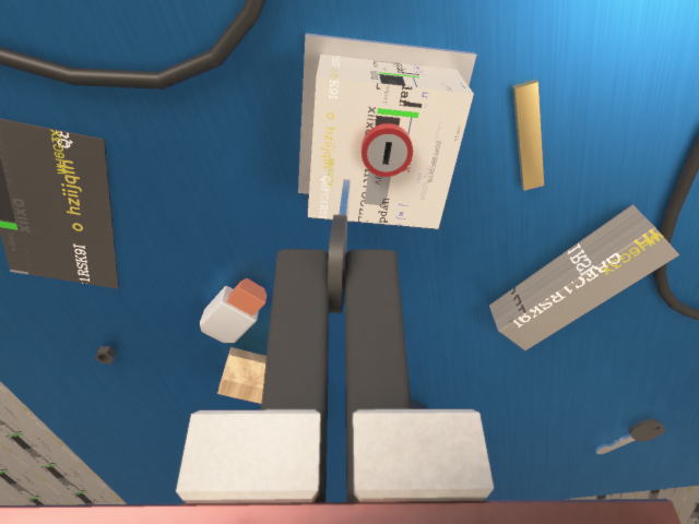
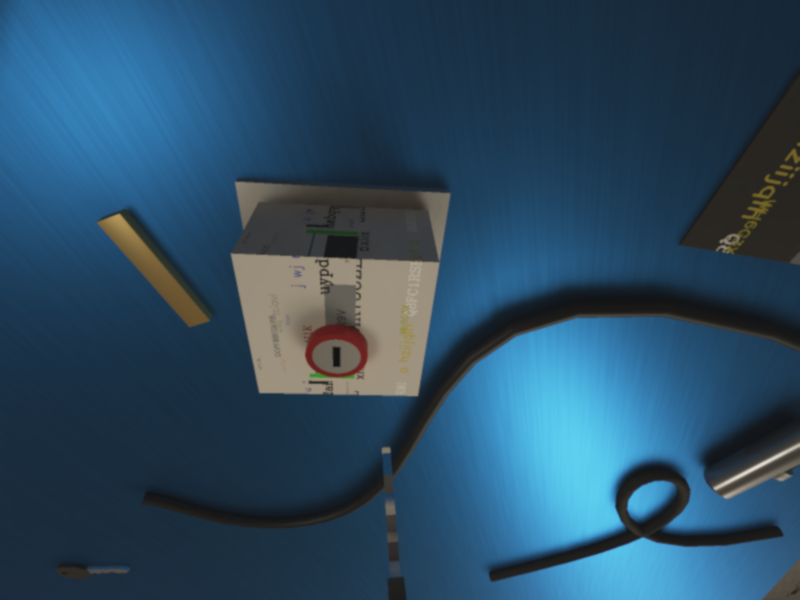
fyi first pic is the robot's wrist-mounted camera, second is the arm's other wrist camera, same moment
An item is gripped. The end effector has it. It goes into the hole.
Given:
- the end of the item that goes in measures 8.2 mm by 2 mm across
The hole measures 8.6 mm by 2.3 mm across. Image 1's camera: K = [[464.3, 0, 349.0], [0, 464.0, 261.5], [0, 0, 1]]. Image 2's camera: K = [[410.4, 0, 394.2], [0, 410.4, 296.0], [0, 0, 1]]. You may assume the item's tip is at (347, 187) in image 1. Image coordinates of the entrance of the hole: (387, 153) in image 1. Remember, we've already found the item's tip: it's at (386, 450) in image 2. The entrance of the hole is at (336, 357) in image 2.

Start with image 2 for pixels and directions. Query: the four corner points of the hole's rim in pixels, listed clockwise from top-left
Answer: (332, 346), (340, 346), (340, 367), (333, 366)
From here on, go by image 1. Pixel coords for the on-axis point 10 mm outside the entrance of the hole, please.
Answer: (389, 165)
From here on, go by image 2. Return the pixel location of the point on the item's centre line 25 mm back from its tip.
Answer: (394, 567)
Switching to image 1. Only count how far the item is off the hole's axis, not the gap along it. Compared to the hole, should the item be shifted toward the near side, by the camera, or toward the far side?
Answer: Toward the far side, 3.6 mm.
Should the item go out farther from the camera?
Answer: Yes
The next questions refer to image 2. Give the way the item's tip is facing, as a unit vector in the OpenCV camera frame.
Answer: [-0.08, -0.61, 0.78]
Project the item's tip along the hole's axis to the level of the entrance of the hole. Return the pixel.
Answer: (384, 359)
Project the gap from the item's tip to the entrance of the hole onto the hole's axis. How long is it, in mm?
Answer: 29.8 mm
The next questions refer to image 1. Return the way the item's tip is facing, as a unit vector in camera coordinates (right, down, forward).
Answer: [0.05, -0.59, 0.80]
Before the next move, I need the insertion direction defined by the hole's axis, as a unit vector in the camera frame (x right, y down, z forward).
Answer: [0.00, -0.60, 0.80]
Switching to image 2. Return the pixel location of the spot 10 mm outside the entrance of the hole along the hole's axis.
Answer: (333, 383)
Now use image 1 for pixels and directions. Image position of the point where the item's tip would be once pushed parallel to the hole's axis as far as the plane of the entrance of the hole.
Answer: (347, 147)
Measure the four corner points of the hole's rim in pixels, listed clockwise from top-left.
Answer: (385, 141), (392, 142), (388, 164), (382, 164)
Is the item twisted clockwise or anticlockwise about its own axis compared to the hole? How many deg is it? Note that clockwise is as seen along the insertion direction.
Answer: anticlockwise, 5°
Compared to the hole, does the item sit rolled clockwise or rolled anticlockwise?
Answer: anticlockwise
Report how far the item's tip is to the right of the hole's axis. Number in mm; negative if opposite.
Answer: -13.8
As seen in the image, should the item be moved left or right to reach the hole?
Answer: Right
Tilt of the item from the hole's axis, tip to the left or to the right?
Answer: right
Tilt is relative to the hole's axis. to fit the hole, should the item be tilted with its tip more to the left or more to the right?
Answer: left
